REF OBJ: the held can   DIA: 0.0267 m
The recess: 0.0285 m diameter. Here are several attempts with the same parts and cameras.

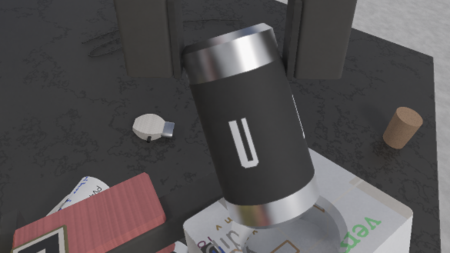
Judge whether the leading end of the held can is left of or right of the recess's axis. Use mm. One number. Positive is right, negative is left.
-3.1

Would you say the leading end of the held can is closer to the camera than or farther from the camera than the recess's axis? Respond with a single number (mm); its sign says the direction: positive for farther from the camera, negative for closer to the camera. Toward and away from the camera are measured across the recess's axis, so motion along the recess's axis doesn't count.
2.7

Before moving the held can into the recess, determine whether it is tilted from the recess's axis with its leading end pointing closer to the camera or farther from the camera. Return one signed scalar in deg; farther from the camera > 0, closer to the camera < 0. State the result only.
-18.3

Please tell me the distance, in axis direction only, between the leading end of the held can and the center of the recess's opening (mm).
5.8 mm

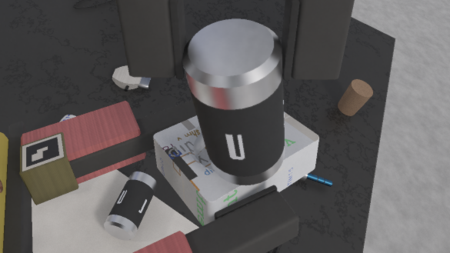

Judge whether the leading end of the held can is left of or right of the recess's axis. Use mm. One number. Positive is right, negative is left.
6.5

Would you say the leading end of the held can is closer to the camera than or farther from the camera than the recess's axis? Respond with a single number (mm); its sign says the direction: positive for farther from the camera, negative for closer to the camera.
-12.5

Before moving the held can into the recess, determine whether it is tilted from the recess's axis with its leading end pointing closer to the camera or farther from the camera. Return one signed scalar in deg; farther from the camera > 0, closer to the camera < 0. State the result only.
14.6

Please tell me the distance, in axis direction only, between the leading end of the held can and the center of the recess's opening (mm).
6.2 mm

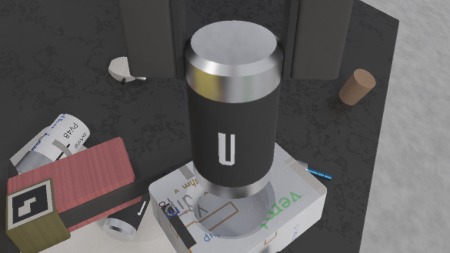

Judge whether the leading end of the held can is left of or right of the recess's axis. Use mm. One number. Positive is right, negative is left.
0.6

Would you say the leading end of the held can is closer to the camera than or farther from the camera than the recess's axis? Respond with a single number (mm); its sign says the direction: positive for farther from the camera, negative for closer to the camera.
-0.4

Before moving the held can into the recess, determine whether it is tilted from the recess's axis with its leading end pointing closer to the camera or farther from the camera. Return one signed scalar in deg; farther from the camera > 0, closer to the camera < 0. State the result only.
0.0

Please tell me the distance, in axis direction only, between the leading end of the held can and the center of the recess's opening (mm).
15.7 mm

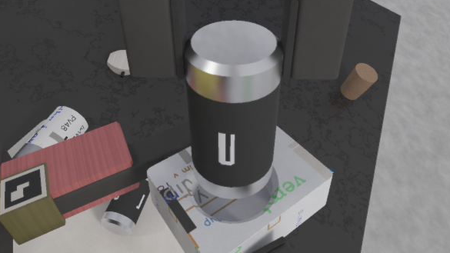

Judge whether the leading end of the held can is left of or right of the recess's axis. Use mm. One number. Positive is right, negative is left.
0.0

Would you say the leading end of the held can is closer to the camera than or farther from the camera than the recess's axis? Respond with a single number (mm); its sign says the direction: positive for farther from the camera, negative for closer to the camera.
0.0

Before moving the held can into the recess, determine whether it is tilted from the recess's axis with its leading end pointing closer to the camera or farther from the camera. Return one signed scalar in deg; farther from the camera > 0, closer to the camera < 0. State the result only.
0.0

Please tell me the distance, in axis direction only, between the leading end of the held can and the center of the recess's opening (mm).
6.3 mm

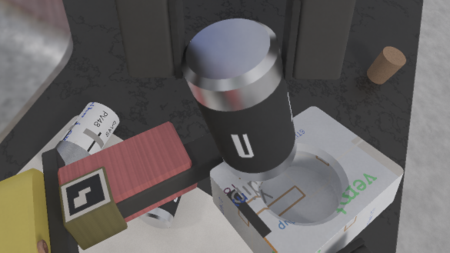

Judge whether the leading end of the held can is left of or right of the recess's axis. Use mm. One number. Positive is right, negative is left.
-14.3

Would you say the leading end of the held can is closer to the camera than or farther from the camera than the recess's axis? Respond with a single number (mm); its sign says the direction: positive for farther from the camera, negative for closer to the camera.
8.2

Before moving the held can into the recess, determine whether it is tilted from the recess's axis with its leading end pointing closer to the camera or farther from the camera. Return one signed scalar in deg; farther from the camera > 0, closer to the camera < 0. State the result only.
10.2

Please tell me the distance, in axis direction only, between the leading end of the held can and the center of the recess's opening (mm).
4.3 mm

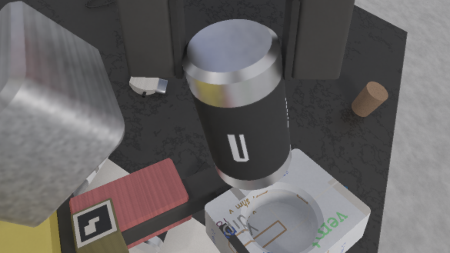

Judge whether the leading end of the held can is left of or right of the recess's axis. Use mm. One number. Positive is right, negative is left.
-12.5

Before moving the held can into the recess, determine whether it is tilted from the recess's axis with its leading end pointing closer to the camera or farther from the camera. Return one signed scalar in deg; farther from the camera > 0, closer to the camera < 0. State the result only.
7.9

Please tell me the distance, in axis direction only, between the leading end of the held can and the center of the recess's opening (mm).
32.2 mm

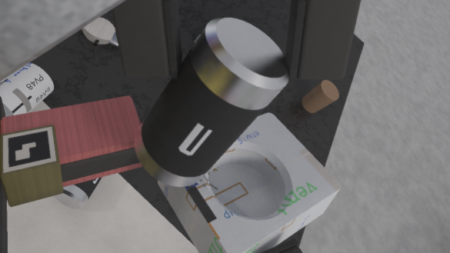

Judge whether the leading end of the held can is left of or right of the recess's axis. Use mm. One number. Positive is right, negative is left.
-28.3

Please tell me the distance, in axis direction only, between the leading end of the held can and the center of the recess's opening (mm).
4.7 mm

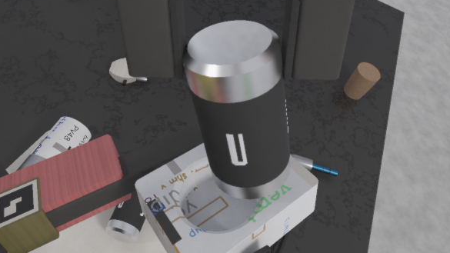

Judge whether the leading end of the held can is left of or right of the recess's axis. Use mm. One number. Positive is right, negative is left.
11.9

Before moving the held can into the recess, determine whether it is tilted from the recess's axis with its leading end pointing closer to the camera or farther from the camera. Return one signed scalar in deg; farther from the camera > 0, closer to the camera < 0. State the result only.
-0.7

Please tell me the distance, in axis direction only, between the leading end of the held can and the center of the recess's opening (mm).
10.7 mm
